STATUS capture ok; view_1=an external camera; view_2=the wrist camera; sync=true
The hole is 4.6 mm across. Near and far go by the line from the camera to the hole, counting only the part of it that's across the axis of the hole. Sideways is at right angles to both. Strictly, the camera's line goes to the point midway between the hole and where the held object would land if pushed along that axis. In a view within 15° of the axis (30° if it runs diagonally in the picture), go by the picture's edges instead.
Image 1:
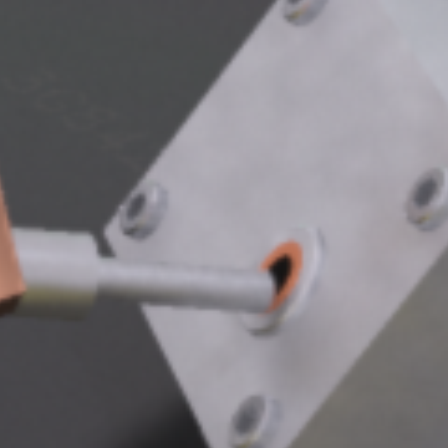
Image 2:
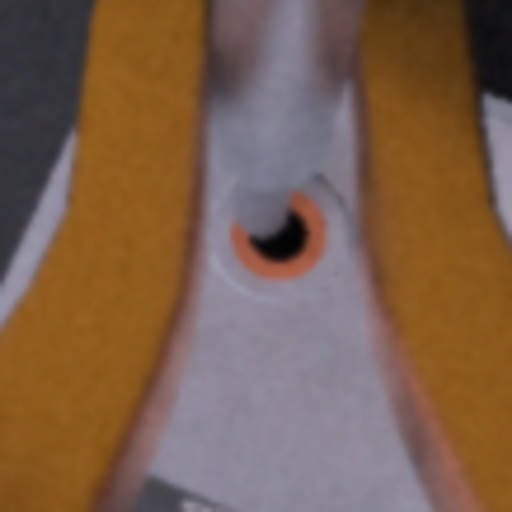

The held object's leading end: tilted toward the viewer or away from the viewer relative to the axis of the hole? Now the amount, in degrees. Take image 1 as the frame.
5° toward
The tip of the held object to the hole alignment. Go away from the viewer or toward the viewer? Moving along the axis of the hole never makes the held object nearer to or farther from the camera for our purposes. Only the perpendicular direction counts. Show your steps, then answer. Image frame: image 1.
Leading end at (269, 292), hole at (276, 277)
Gap along the axis ≈ 0.7 mm
Pushed straight in, it lands at (275, 295)
Its miss has a component of 8.0 px toward the viewer
Scale that way ≈ 5.34 px/mm
Offset = 8.0 / 5.34 = 1.5 mm
Answer: away
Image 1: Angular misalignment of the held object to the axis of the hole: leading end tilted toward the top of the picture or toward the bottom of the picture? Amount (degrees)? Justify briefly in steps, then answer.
Leading end at (269, 292)
20 mm back along its center line: (62, 276)
If it were straight, that would be at (97, 199)
The difference has a component of 84.0 px toward the bottom of the picture
At about 11.25 px/mm, that's 84.0 / 11.25 = 7.5 mm
Its rear end leans asin(7.5 / 20) = 22° that way, so its leading end points toward the top of the picture
Answer: 22° up
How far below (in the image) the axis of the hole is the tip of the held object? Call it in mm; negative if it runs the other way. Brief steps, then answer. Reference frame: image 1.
Leading end at (269, 292), hole at (276, 277)
Gap along the axis ≈ 0.7 mm
Pushed straight in, it lands at (275, 295)
Its miss has a component of 16.1 px toward the bottom of the picture
Scale that way ≈ 11.1 px/mm
Offset = 16.1 / 11.1 = 1.5 mm
Answer: 1.5
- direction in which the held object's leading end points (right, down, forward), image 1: [0.98, 0.05, 0.20]
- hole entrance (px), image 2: (278, 234)
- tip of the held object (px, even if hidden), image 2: (260, 214)
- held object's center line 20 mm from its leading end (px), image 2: (272, 125)
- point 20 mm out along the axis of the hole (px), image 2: (253, 259)
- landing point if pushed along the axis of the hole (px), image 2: (261, 213)
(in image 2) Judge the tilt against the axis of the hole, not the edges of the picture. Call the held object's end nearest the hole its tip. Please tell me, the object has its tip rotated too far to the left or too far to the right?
Too far to the left.
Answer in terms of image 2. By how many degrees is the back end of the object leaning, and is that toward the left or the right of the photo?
7°, toward the right.
